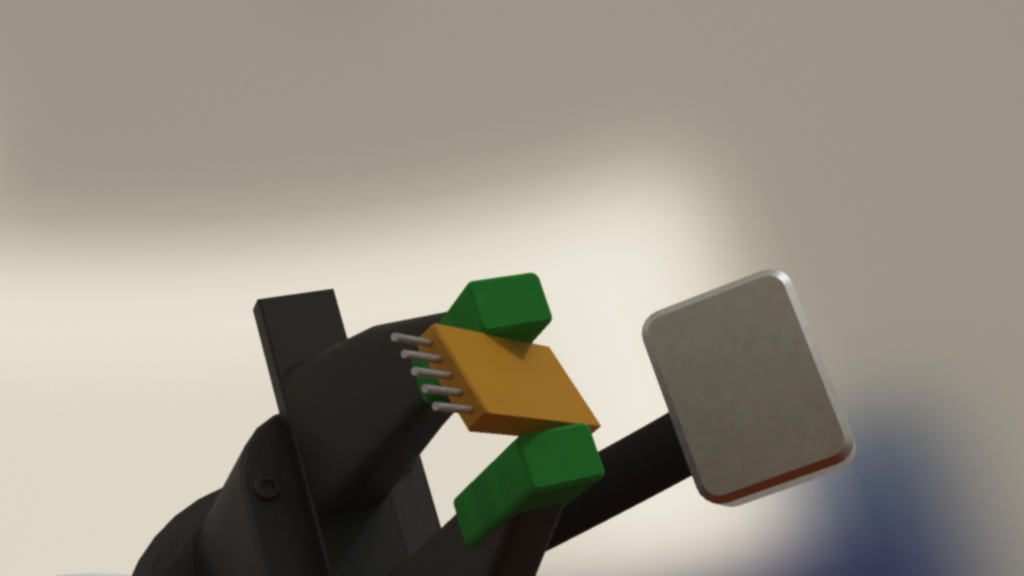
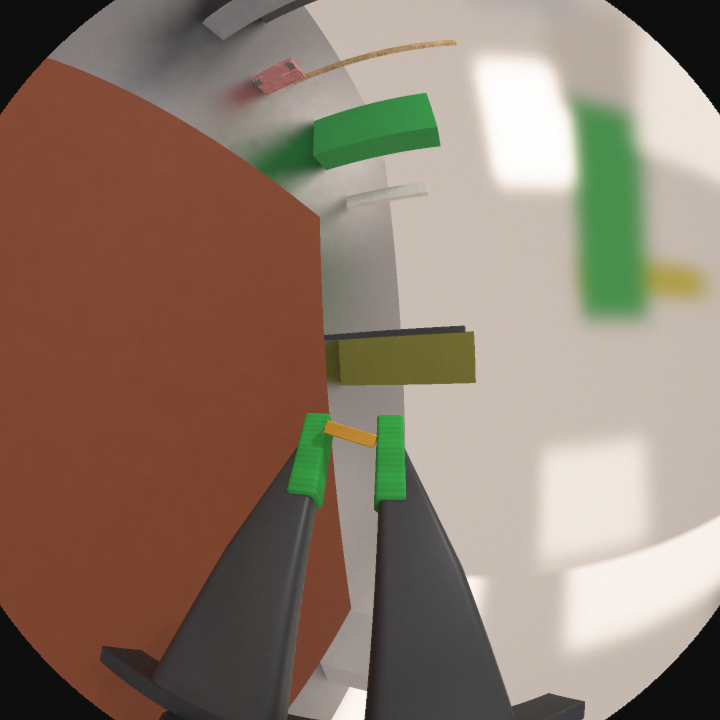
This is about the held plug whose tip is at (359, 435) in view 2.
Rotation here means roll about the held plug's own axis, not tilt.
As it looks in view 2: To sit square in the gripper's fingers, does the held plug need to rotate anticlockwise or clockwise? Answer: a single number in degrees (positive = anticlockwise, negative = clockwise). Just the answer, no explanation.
15
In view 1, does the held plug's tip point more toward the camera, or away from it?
Toward
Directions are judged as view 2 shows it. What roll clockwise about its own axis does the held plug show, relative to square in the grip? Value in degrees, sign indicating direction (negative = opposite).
15
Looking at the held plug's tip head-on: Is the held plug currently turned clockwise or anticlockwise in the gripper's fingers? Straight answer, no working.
Anticlockwise
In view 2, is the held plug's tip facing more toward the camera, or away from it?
Away
